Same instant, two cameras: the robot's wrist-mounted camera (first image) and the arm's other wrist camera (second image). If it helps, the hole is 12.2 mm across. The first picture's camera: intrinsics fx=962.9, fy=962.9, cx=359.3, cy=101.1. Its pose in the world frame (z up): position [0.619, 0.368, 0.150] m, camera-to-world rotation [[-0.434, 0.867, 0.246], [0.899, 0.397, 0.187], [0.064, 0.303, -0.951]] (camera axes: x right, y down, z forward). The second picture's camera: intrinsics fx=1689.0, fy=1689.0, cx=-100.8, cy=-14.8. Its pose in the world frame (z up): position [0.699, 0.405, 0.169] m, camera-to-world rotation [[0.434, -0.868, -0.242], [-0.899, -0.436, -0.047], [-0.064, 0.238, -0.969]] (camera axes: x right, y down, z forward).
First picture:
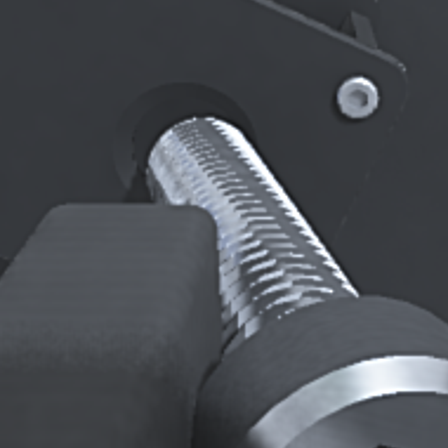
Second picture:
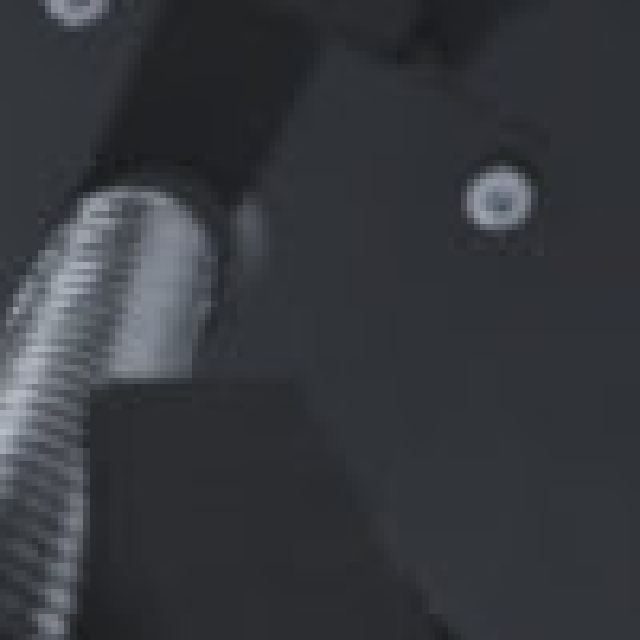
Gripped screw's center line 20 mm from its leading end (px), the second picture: (79, 393)
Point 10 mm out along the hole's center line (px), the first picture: (175, 185)

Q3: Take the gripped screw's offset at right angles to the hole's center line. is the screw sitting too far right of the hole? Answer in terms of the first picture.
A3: yes

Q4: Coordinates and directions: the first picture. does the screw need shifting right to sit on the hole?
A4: no

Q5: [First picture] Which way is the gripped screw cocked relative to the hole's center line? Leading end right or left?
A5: Left
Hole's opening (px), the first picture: (185, 151)
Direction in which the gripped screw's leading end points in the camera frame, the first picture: [-0.30, -0.23, 0.92]

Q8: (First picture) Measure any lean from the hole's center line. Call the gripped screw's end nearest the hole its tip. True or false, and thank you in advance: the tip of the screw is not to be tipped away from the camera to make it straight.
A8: True

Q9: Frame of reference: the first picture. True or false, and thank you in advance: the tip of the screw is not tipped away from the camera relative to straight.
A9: False
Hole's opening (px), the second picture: (157, 249)

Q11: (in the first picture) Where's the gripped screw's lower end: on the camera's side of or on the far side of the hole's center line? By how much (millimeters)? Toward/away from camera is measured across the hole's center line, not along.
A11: 0.1 mm to the far side
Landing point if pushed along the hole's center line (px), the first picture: (203, 156)
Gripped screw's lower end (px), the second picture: (134, 258)
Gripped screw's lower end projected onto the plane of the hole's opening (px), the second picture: (131, 240)
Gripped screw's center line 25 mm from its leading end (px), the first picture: (244, 254)
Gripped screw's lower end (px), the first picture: (200, 167)
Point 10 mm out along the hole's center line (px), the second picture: (169, 304)

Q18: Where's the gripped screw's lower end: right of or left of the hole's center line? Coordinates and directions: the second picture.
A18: Left

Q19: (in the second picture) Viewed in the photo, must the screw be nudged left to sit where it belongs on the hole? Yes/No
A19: No
